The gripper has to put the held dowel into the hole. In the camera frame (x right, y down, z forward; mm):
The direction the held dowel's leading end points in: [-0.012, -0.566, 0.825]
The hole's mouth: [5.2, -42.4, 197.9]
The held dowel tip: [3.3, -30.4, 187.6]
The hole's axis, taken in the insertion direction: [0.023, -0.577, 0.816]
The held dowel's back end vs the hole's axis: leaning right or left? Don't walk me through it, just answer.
Right

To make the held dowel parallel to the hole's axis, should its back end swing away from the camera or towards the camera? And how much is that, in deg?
Away, 1°

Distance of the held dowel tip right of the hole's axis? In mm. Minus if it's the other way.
-1.5

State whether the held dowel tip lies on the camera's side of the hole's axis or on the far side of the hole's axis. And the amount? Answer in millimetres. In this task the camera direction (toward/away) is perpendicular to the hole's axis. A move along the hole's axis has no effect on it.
Far side, 3.9 mm
